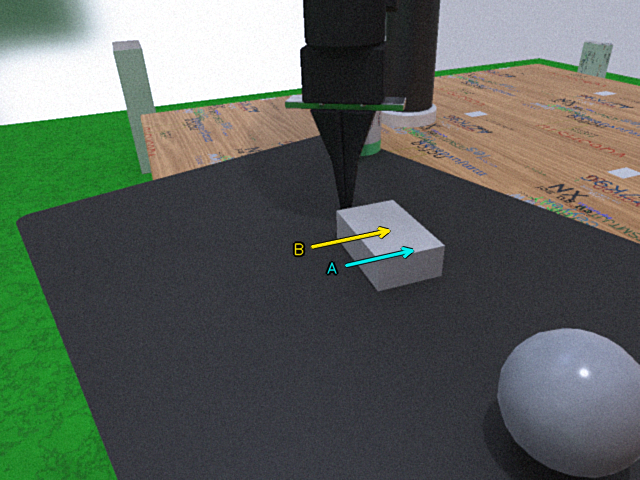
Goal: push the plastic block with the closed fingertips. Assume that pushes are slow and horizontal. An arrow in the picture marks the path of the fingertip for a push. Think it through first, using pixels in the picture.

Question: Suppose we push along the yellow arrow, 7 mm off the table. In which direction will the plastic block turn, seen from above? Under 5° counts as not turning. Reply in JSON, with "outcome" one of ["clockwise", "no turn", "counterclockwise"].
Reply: Center of mass: (386, 241)
Path: (312, 246) to (387, 230)
Looking along the push, its line passes 27 mm left of the center of mass.
Pushing on the left turns it clockwise.
Answer: {"outcome": "clockwise"}
